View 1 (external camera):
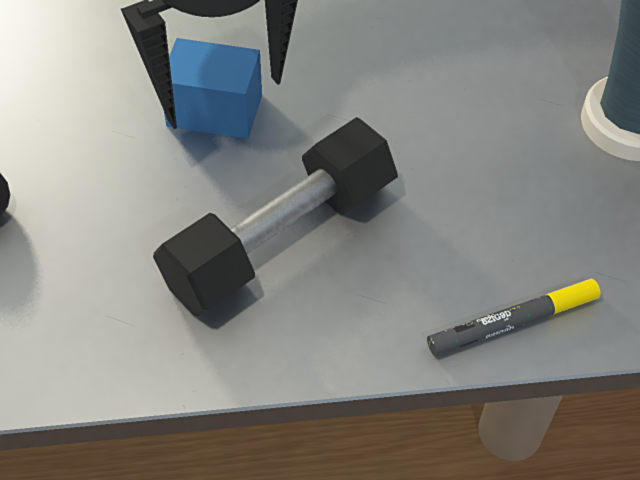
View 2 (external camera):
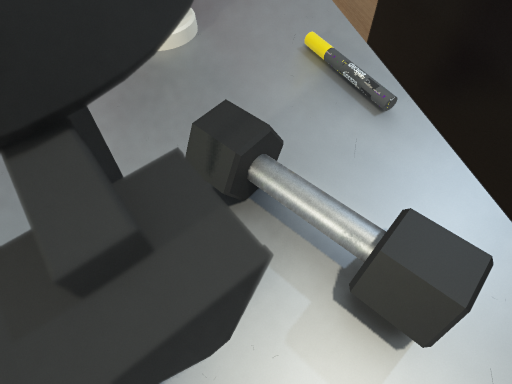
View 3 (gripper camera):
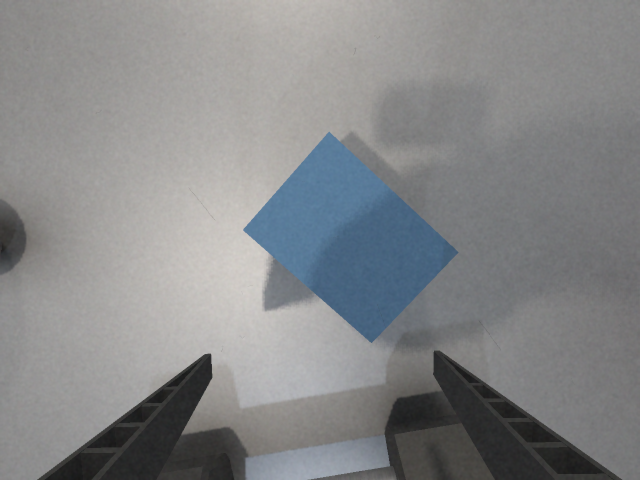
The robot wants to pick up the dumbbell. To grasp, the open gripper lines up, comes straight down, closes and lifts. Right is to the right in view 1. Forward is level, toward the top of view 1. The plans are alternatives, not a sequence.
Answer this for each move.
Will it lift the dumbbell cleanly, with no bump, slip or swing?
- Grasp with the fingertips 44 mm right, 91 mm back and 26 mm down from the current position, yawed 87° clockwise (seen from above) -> No
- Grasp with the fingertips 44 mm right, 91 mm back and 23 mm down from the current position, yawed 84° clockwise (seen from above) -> No
